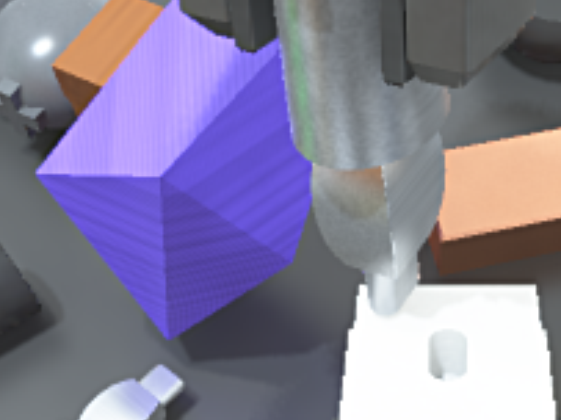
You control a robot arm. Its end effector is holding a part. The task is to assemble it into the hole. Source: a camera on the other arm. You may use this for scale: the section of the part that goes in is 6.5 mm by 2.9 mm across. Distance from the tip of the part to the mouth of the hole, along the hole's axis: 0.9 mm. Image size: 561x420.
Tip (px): (395, 293)
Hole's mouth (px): (447, 354)
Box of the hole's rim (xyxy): [427, 328, 468, 381]
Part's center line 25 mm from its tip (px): (360, 41)
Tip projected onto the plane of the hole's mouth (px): (395, 301)
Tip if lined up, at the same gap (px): (447, 345)
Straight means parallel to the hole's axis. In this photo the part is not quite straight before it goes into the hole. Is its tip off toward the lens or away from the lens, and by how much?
Away from the lens, 7°
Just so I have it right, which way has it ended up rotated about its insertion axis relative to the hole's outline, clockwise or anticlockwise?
Clockwise
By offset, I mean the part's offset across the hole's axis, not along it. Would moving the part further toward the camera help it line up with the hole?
Yes
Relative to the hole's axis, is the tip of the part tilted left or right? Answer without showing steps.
Right
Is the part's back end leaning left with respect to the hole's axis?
Yes
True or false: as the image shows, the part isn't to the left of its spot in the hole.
False
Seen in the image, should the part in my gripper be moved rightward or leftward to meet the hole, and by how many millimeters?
Rightward, 4.6 mm
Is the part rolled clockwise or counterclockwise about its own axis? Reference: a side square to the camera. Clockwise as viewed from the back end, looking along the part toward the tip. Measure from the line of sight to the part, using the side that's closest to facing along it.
Clockwise
